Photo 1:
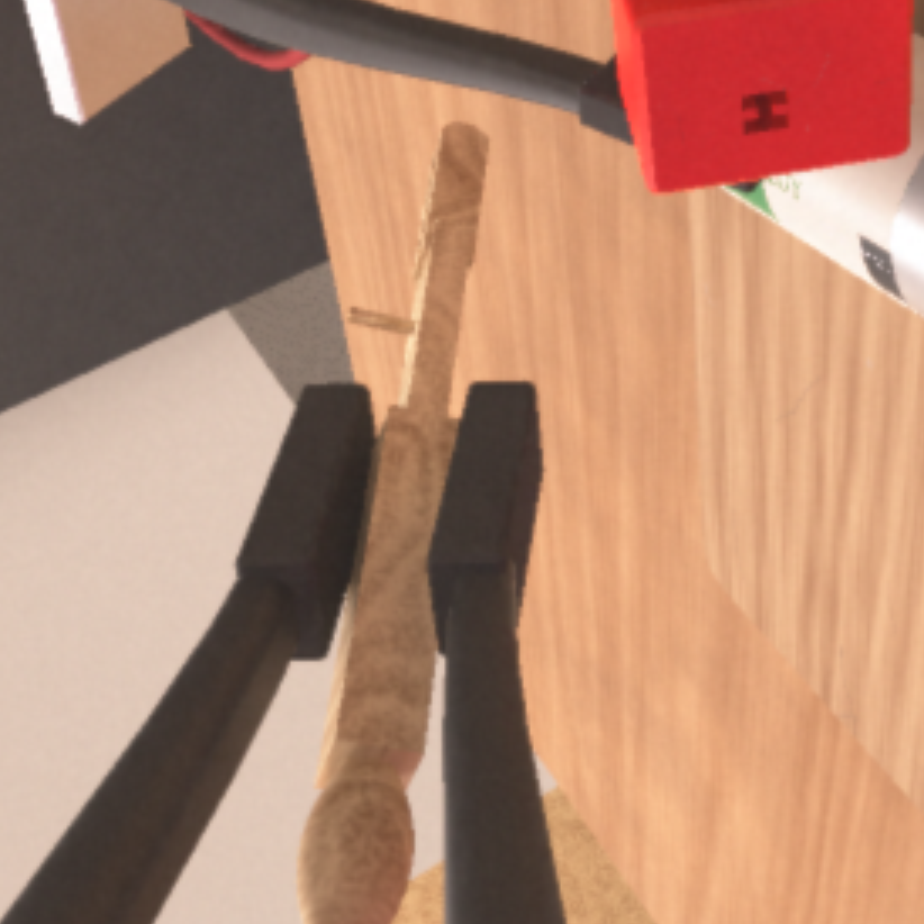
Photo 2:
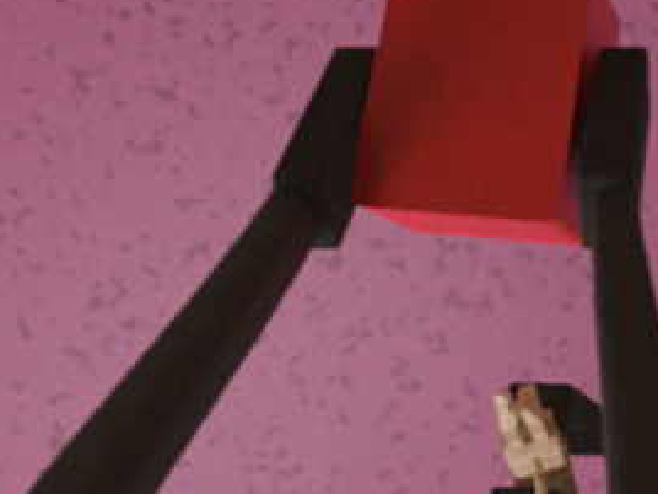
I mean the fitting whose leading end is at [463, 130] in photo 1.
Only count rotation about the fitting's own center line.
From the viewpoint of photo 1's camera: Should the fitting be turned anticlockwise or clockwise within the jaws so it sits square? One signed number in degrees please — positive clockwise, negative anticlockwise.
-21
